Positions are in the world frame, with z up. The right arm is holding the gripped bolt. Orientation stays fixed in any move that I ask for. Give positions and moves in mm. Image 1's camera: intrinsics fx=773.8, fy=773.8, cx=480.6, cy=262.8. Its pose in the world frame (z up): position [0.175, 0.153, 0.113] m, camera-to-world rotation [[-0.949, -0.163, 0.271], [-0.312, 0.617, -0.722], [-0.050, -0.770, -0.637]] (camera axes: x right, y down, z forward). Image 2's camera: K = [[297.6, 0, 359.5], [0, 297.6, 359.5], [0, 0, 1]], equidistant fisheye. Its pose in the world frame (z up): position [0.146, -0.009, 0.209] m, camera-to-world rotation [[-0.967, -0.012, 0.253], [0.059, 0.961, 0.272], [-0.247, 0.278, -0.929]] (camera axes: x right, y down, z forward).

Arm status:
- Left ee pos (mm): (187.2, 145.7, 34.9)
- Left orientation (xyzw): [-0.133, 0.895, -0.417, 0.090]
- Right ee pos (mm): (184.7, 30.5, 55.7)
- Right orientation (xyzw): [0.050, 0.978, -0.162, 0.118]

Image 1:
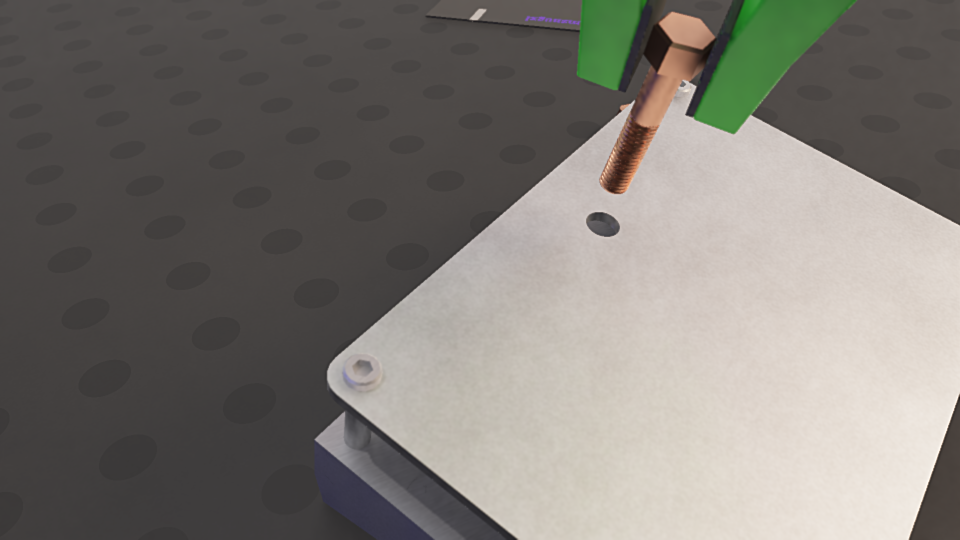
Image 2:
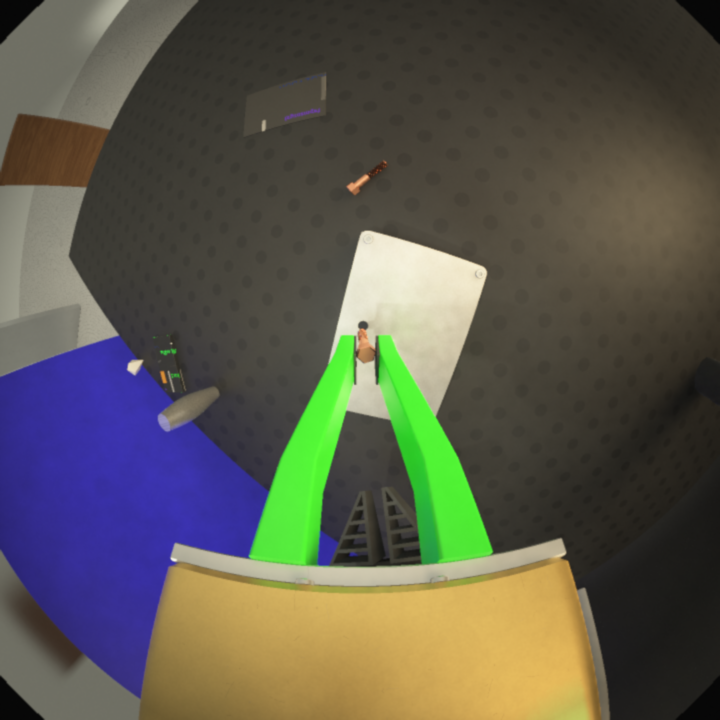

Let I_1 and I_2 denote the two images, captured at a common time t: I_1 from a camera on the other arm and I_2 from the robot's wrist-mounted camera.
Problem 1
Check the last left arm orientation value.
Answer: [-0.133, 0.895, -0.417, 0.090]
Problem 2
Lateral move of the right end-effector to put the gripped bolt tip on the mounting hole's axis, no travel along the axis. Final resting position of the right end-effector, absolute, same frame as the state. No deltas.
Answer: (183.7, 28.7, 55.6)
